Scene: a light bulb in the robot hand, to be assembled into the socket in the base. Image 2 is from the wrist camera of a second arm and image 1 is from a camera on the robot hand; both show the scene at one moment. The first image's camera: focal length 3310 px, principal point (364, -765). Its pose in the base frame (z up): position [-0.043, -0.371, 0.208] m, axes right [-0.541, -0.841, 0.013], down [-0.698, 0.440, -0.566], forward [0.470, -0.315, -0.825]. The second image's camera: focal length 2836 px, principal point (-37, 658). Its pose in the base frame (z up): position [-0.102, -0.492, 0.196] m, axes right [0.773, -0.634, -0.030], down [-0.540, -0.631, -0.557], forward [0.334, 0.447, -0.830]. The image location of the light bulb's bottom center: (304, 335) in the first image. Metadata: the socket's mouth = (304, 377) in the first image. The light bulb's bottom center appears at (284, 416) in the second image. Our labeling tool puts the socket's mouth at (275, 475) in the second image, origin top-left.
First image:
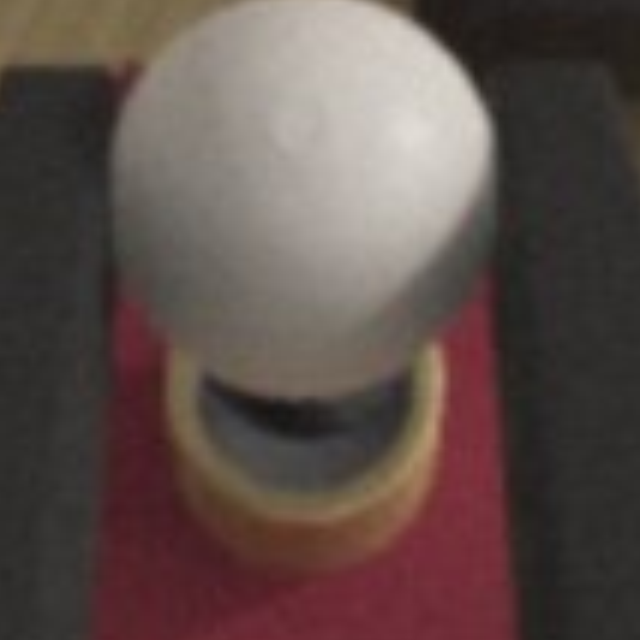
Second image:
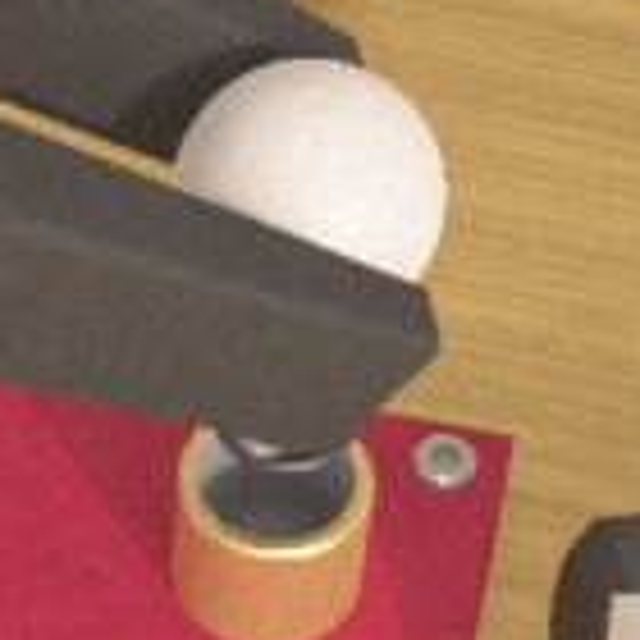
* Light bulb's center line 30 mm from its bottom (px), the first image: (302, 153)
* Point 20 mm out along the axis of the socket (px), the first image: (303, 270)
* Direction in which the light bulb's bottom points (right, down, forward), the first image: [-0.01, 0.57, 0.82]
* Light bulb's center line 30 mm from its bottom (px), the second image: (312, 142)
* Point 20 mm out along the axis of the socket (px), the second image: (292, 310)
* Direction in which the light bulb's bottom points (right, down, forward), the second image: [0.03, 0.56, 0.83]
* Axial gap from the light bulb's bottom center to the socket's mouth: 0.007 m
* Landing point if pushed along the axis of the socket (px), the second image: (278, 475)
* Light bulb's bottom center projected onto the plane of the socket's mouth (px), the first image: (304, 373)
